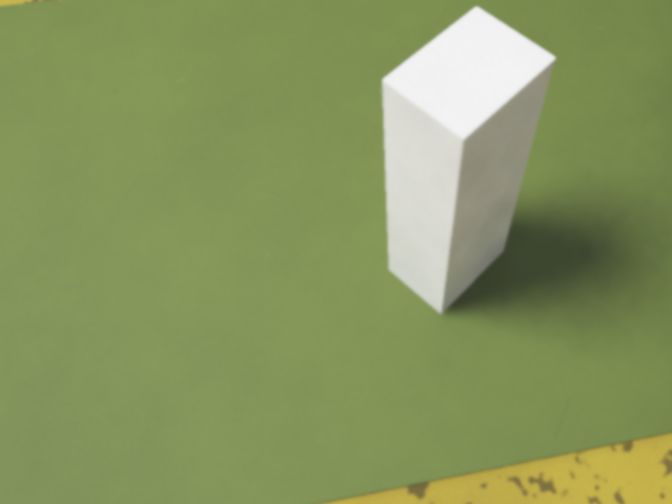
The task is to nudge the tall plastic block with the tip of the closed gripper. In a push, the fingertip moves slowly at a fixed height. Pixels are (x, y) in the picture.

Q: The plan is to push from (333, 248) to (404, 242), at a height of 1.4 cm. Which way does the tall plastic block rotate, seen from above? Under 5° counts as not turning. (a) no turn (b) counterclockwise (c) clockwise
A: a
